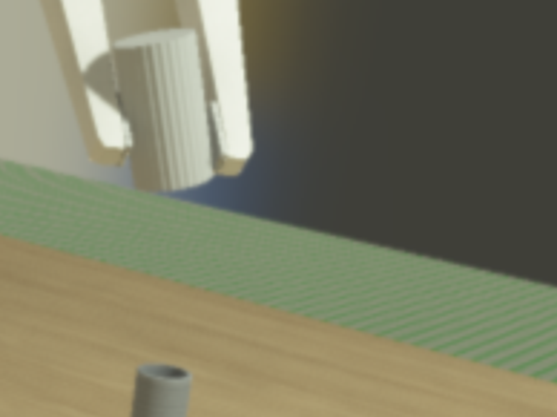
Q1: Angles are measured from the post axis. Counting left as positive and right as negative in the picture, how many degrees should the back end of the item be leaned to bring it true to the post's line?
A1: -16°

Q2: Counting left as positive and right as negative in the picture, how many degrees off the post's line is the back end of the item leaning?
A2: 16°

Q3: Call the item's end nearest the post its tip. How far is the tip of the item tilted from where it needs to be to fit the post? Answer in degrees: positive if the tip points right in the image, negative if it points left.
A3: +16°

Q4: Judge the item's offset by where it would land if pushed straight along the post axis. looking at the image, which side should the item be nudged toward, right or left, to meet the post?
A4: right

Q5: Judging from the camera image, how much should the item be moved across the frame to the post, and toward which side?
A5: 4 mm toward the right

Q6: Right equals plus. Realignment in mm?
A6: 4 mm

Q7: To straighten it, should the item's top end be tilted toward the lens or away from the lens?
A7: Away from the lens, 6 degrees.
